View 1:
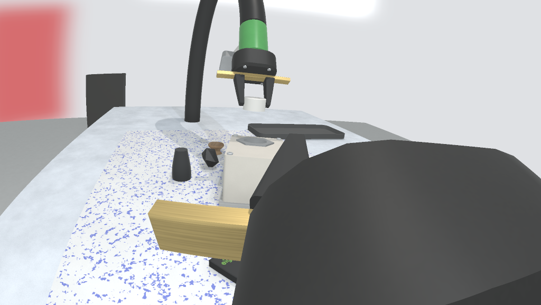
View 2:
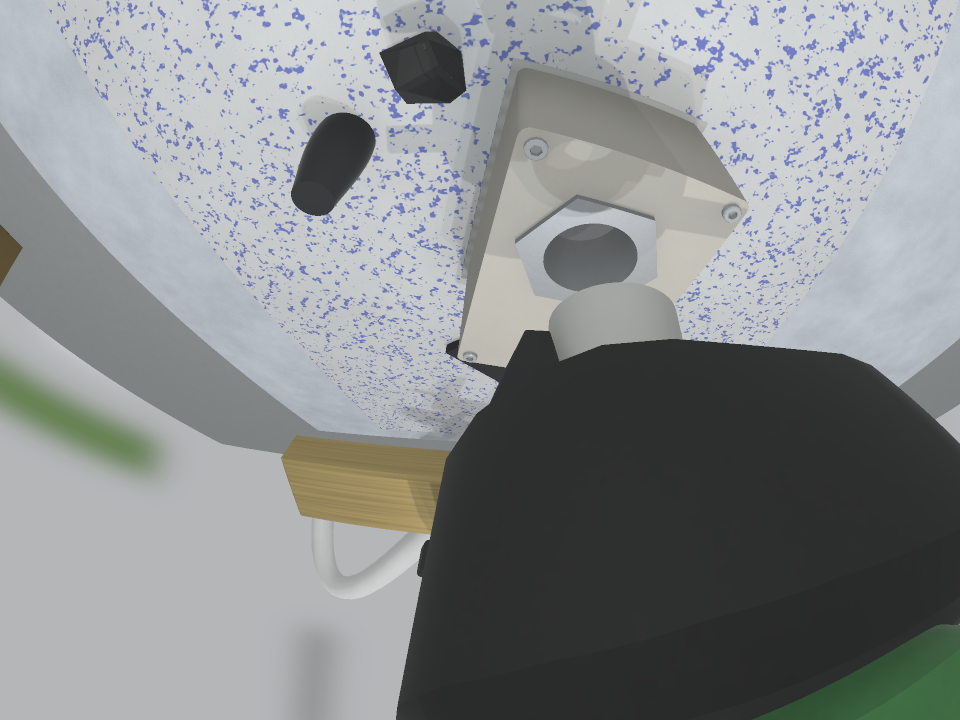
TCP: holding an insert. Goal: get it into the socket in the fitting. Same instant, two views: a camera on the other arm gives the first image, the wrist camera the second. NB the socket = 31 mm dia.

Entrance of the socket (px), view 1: (255, 140)
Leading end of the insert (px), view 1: (253, 109)
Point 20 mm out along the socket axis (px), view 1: (256, 125)
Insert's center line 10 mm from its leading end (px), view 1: (254, 102)
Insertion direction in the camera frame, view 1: [-0.10, 0.96, 0.24]
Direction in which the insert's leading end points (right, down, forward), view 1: [-0.11, 0.95, 0.28]
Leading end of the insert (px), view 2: (613, 324)
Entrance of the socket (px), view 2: (590, 260)
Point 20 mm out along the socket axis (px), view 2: (597, 308)
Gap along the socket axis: 39.0 mm
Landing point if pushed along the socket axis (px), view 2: (594, 218)
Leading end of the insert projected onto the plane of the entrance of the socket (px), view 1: (251, 138)
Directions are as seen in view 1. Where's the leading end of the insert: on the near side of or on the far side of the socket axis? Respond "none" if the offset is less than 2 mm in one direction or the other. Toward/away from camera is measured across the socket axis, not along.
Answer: Far side
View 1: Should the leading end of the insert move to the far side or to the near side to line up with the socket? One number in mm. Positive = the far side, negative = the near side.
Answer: -16.4
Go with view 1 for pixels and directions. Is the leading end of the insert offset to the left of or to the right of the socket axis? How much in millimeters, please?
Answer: Left, 5.7 mm
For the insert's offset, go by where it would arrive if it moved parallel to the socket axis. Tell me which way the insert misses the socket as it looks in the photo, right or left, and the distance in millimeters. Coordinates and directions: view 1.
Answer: Left, 5.7 millimeters
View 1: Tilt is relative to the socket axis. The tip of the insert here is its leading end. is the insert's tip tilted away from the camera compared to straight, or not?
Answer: yes
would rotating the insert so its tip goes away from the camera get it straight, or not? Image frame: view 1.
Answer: no
